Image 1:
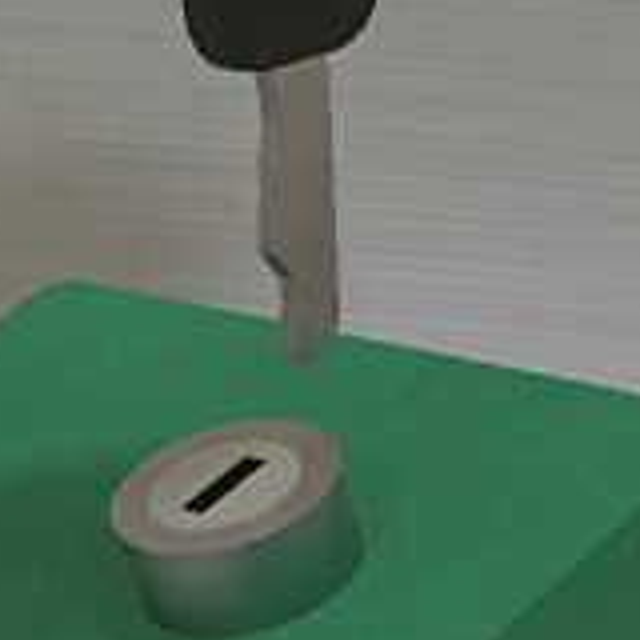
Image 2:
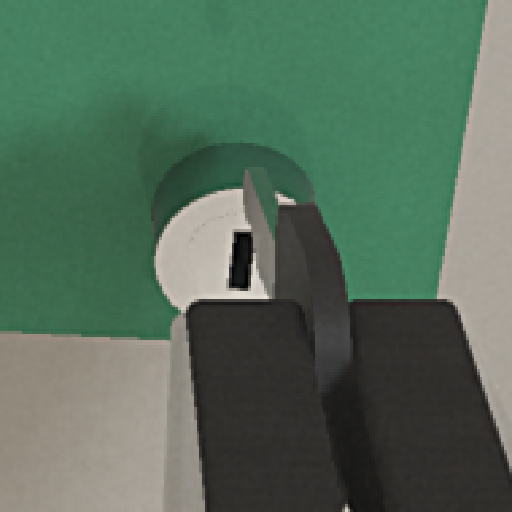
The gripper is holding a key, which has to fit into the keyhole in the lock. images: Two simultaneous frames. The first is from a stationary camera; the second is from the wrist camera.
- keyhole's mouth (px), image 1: (223, 485)
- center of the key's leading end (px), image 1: (303, 361)
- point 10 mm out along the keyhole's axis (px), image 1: (195, 393)
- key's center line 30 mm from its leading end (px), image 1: (287, 40)
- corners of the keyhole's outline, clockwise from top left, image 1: (179, 509), (245, 455), (268, 461), (201, 515)
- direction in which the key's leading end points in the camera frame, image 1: [0.11, 0.93, 0.34]
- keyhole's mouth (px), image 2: (241, 260)
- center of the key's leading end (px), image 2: (251, 193)
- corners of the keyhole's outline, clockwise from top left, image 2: (233, 229), (256, 230), (249, 290), (226, 289)
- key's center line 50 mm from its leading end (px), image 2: (329, 403)
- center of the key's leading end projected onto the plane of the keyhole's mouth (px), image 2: (247, 168)
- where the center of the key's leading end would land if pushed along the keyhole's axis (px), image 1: (316, 405)
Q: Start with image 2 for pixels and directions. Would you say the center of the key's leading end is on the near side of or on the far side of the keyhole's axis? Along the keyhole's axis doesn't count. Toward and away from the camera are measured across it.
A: near side
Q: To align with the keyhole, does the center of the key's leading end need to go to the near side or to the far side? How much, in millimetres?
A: far side, 13.5 mm
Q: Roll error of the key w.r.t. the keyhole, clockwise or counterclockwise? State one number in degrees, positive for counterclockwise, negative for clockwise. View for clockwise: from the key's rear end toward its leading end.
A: 3.3
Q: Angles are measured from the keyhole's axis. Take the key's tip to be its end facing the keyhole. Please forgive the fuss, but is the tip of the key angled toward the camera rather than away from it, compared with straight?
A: No
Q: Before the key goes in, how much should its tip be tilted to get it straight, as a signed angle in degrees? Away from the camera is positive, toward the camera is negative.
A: -16.4°
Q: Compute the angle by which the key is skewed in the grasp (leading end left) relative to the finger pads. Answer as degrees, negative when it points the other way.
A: 0.9
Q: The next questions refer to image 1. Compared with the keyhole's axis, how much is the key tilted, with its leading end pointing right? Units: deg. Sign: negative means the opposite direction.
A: -12.9
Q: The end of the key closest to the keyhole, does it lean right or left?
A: It leans left.
